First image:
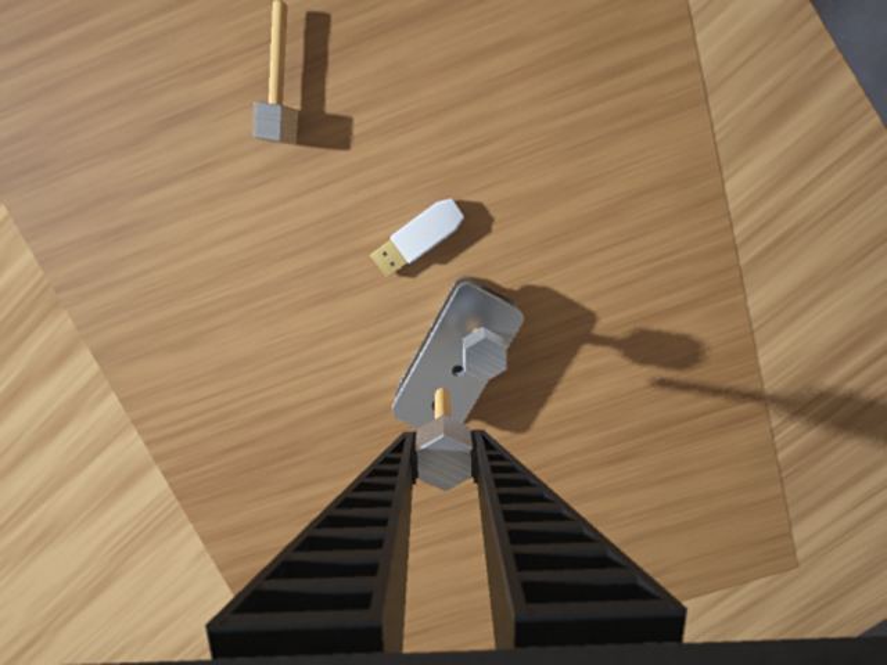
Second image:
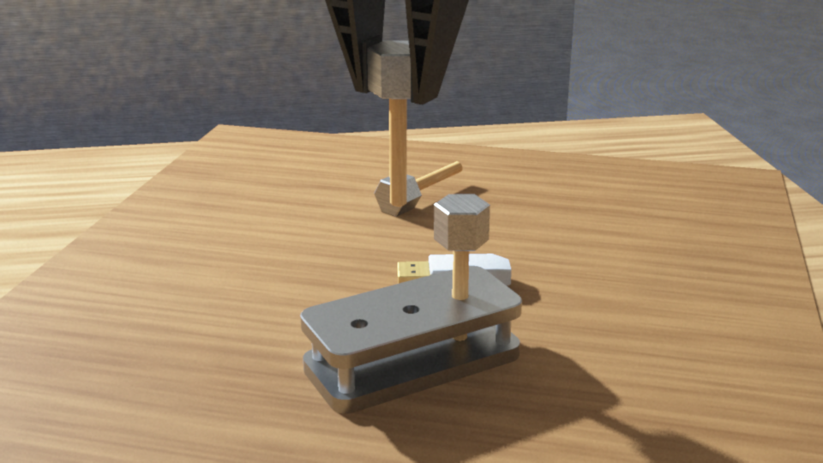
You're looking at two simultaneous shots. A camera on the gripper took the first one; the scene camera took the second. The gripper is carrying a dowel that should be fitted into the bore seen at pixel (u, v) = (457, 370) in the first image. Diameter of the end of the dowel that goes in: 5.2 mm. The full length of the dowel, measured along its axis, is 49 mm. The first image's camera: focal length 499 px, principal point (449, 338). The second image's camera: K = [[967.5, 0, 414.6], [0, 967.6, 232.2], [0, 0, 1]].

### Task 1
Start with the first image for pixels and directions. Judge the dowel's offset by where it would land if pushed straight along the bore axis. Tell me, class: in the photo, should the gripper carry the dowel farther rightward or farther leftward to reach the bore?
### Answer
It should carry it farther rightward.

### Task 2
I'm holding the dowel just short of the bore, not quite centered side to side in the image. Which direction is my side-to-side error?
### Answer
Leftward.

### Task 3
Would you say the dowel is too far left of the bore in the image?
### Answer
Yes

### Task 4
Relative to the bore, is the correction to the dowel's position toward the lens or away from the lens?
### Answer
Away from the lens
